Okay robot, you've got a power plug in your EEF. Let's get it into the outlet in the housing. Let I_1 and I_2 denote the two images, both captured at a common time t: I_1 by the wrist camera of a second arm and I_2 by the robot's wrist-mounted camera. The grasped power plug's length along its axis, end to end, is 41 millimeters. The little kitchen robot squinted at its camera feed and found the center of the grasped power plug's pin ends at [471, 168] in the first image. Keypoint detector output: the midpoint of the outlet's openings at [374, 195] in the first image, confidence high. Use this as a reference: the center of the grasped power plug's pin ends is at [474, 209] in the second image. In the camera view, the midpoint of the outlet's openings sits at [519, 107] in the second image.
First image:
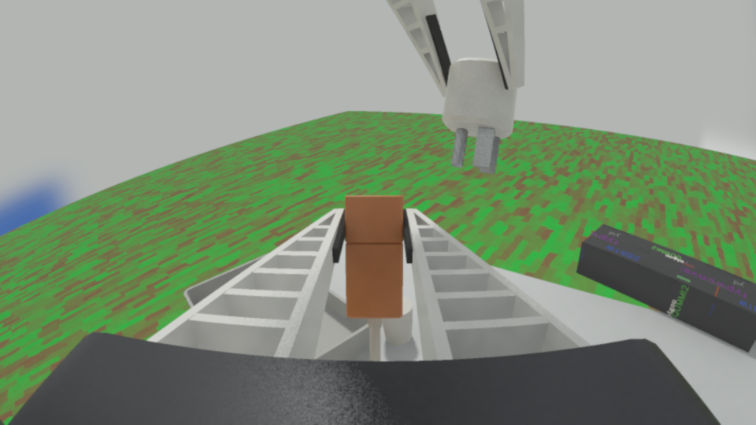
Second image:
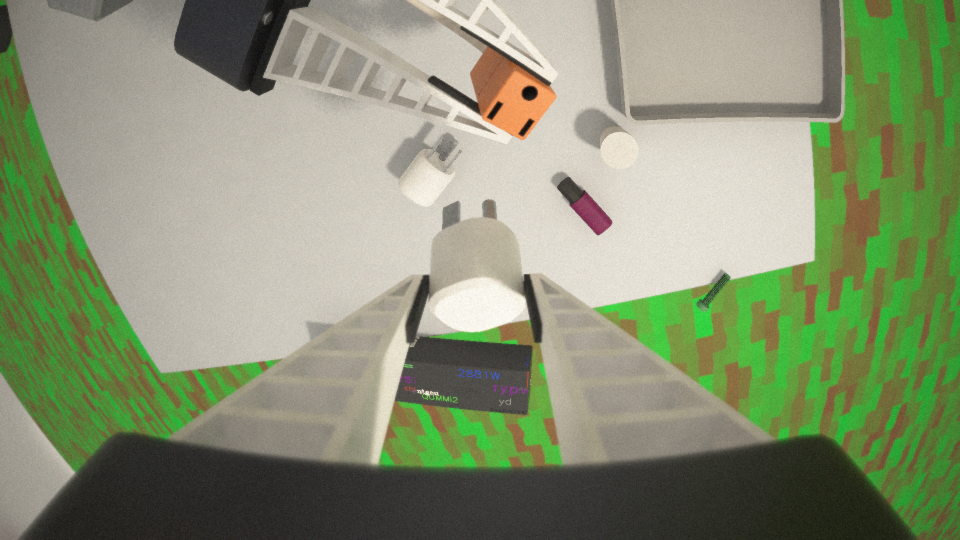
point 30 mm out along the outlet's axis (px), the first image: [374, 114]
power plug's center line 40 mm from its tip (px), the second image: [477, 307]
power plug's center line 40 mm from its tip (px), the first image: [484, 72]
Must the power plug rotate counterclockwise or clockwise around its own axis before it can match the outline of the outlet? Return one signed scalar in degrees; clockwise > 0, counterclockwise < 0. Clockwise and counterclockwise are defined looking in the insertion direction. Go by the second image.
-26.2
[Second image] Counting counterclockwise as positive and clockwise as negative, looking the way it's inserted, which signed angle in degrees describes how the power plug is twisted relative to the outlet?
-26.2°
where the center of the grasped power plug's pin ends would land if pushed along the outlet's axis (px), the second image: [471, 192]
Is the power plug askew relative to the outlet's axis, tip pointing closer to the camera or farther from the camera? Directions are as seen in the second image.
closer
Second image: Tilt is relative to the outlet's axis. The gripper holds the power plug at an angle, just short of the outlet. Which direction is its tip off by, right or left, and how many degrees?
Right, 6.9 degrees
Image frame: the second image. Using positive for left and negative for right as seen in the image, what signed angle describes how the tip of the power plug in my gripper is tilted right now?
-6.9°
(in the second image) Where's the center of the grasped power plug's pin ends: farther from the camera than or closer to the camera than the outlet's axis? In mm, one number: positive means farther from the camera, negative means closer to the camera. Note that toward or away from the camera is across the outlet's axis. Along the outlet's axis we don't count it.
28.0
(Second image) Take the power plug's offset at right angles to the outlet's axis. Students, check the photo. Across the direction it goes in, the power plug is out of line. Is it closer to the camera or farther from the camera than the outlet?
Farther
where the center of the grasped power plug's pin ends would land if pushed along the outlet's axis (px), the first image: [471, 196]
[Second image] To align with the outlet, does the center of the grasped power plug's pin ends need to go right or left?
right
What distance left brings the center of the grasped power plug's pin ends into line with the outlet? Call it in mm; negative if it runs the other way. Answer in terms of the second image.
-24.0
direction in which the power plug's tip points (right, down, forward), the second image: [-0.04, -0.80, 0.61]
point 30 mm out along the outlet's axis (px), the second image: [539, 151]
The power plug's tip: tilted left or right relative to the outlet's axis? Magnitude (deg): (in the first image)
left, 9.8°
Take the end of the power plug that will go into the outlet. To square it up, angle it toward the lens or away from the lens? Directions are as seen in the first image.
Away from the lens
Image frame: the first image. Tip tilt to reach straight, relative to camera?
1.5° away from the camera.
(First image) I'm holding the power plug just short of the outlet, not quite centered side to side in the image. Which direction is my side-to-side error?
Rightward.
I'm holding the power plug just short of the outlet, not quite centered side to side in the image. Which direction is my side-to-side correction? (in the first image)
Leftward.
